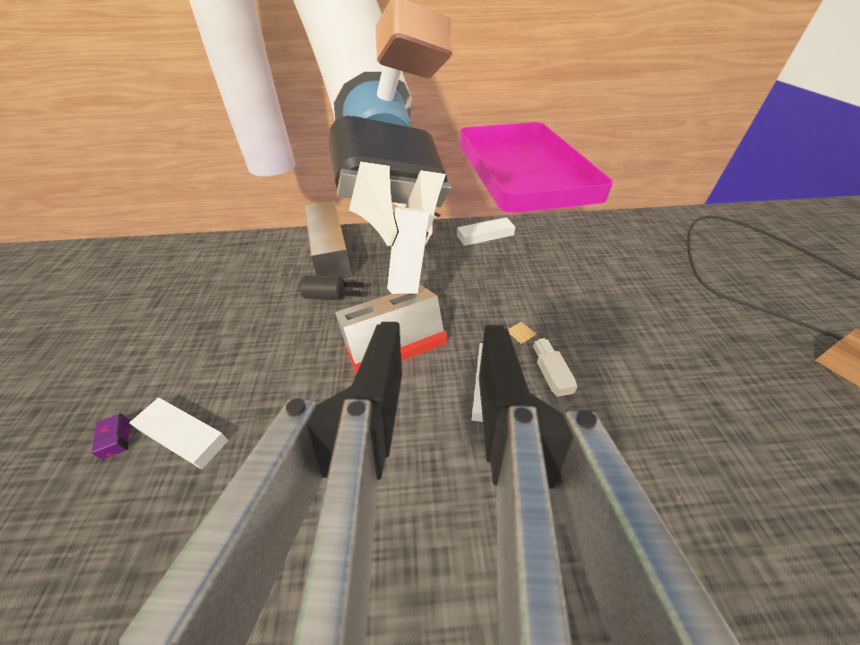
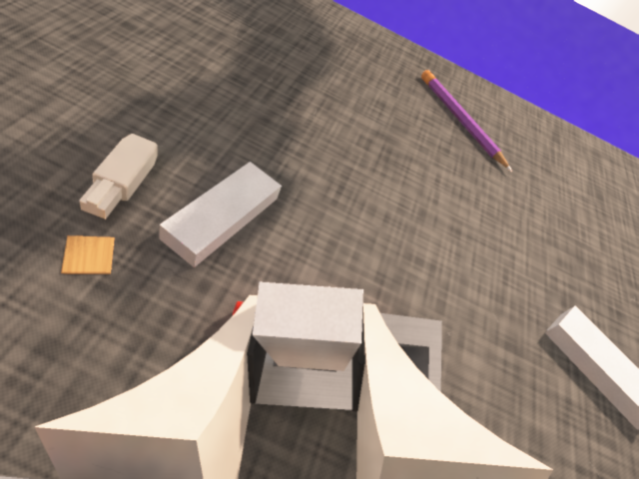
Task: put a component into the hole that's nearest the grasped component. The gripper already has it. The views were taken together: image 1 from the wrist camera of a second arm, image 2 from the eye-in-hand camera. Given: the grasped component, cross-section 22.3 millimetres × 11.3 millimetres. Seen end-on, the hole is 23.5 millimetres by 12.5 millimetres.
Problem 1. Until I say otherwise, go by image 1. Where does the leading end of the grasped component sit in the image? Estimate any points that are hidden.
[402, 290]
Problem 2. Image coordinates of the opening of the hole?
[404, 298]
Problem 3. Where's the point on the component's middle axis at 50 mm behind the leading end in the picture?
[410, 228]
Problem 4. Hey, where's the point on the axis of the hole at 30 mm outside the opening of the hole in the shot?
[396, 263]
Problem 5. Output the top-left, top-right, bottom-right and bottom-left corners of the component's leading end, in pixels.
[387, 288], [412, 288], [417, 293], [391, 293]
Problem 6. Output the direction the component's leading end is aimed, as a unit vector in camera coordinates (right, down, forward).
[-0.15, 0.90, 0.42]
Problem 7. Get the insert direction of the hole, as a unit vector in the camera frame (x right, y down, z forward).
[0.18, 0.88, 0.44]
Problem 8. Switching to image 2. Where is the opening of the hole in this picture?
[307, 351]
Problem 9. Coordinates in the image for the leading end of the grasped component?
[312, 351]
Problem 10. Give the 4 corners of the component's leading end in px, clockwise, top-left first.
[282, 332], [345, 337], [343, 371], [278, 366]
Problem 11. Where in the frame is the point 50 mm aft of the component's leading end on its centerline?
[310, 324]
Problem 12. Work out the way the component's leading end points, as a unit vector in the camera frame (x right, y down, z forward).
[0.00, 0.37, 0.93]
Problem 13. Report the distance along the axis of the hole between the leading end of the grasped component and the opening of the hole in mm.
6.5 mm
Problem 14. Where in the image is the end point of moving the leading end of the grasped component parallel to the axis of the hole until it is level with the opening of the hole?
[307, 351]
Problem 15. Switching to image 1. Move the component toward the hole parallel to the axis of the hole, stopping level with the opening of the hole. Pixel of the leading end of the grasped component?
[404, 298]
